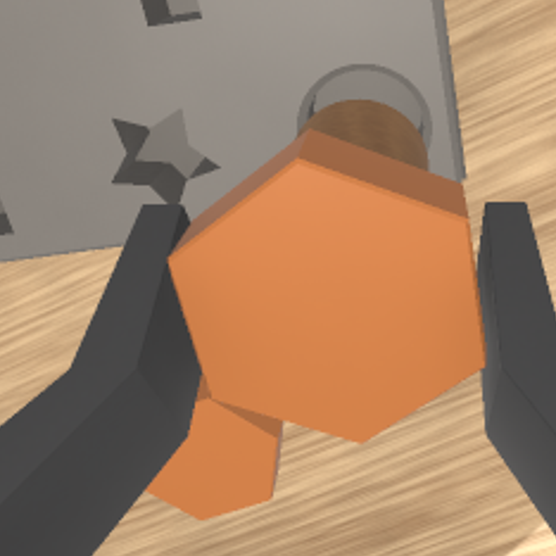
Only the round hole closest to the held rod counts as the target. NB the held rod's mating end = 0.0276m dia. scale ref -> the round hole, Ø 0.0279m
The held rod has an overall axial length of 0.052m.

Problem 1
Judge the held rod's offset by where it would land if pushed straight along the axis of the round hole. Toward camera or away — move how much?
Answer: 1.1 mm away from the camera.

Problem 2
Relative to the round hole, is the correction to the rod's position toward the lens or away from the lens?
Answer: Away from the lens
